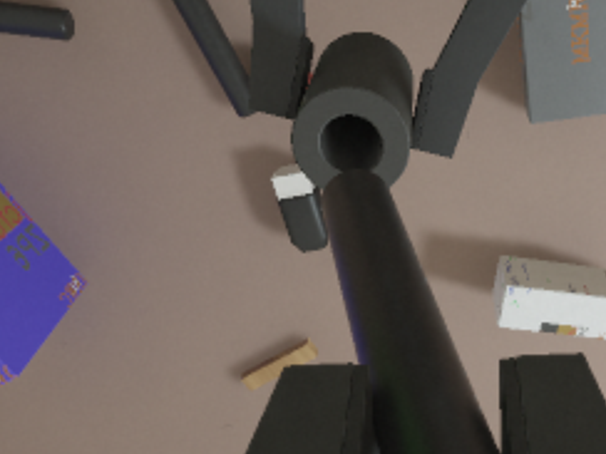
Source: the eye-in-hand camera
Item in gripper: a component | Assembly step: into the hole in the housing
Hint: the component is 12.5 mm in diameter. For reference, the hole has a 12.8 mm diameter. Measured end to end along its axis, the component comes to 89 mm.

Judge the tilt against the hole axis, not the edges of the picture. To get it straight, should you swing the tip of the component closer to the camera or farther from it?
closer

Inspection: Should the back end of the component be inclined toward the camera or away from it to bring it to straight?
The back end should be inclined 3.7° away from the camera.

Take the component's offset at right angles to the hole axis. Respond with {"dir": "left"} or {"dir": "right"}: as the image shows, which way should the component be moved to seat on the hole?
{"dir": "left"}

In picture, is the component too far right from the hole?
Yes

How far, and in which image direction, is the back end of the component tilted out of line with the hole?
11.2° to the right

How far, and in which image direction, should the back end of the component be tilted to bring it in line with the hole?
11.2° to the left

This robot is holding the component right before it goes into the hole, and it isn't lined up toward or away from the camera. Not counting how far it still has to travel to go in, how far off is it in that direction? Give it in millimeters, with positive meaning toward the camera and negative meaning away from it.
+1.5 mm

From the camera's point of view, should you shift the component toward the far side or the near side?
The far side
